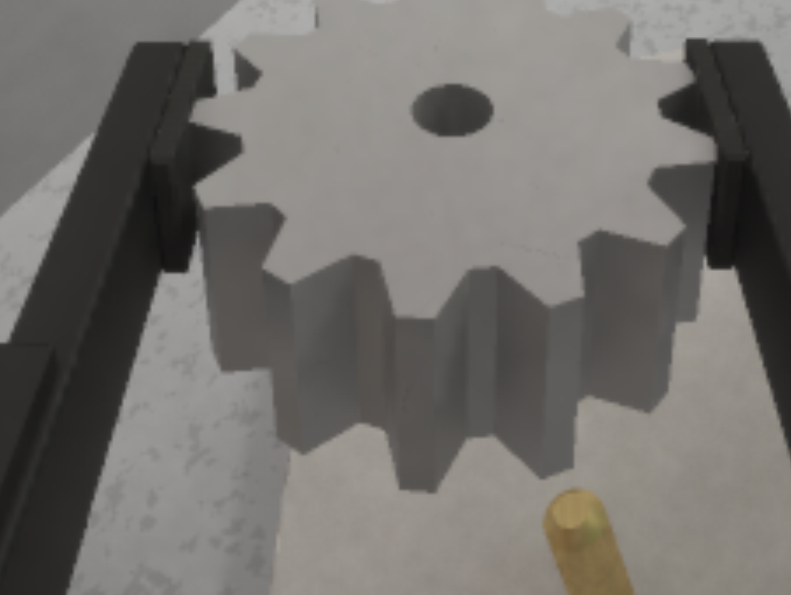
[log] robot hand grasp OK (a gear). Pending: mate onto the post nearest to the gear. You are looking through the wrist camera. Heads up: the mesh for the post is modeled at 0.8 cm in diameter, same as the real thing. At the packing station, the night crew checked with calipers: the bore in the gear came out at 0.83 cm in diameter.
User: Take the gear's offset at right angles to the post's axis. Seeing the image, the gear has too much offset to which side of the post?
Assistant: The left

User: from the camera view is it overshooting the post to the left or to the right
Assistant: to the left

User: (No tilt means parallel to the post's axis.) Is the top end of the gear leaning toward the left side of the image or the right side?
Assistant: Right side

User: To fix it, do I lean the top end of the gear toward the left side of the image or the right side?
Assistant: Left side
